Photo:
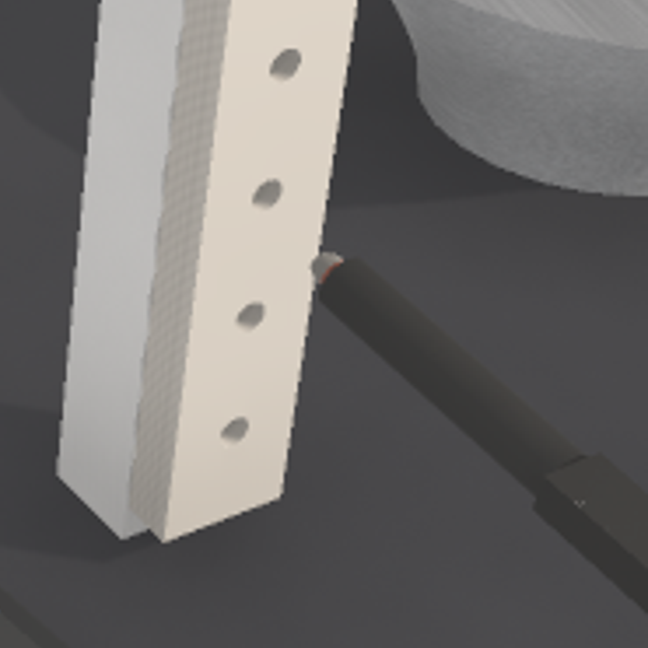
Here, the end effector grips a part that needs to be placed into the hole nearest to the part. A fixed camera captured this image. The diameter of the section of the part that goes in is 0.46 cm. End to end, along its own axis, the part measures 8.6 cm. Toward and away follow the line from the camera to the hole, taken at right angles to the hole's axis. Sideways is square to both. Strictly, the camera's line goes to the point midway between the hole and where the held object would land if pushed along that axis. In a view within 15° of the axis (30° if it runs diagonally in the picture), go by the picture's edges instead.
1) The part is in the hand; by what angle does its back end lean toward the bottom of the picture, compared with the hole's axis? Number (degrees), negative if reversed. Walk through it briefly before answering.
Tip at (319, 261)
50 mm back along its center line: (576, 489)
If it were straight, that would be at (577, 464)
The difference has a component of 21.4 px toward the bottom of the picture
At about 8.01 px/mm, that's 21.4 / 8.01 = 2.7 mm
Its back end leans asin(2.7 / 50) = 3° that way, so its tip points toward the top of the picture
=> 3

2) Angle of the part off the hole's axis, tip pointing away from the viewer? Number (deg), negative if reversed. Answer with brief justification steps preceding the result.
If it were straight, the part would be seen about 54° from end-on
It's seen about 58° from end-on
Its back end leans 58 - 54 = 4° away from the viewer, so its tip points toward the viewer
=> -4

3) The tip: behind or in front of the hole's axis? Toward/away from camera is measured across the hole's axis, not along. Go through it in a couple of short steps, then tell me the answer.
Tip at (319, 261), hole at (267, 195)
Gap along the axis ≈ 13.0 mm
Pushed straight in, it lands at (260, 215)
Its miss has a component of 7.3 px away from the viewer
Scale that way ≈ 4.38 px/mm
Offset = 7.3 / 4.38 = 1.7 mm
=> behind

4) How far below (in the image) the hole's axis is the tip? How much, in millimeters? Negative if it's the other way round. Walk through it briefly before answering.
Tip at (319, 261), hole at (267, 195)
Gap along the axis ≈ 13.0 mm
Pushed straight in, it lands at (260, 215)
Its miss has a component of 20.0 px toward the bottom of the picture
Scale that way ≈ 7.09 px/mm
Offset = 20.0 / 7.09 = 2.8 mm
=> 2.8

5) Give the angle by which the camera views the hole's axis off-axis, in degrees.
52°

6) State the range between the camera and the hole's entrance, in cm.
40.3 cm
